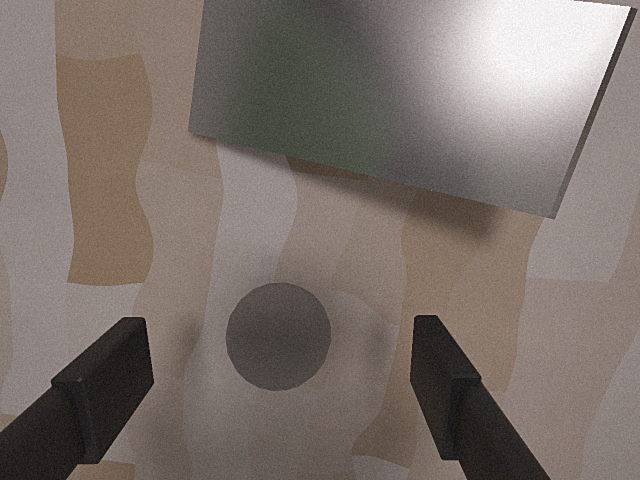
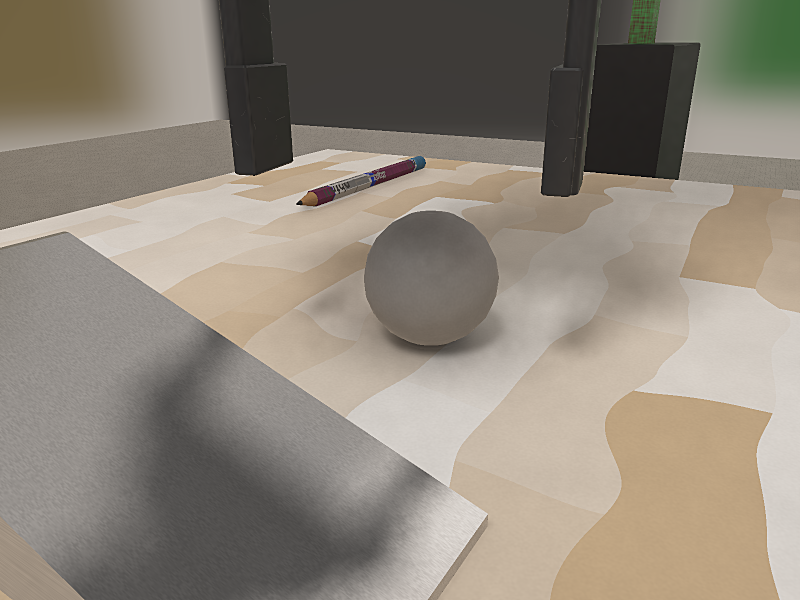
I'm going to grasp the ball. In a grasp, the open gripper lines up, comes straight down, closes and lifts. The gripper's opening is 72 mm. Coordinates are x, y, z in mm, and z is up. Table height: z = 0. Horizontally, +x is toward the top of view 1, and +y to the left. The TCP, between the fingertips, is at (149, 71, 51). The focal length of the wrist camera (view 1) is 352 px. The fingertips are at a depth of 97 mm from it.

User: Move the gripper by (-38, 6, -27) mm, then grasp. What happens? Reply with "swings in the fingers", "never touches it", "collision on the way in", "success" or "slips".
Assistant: slips
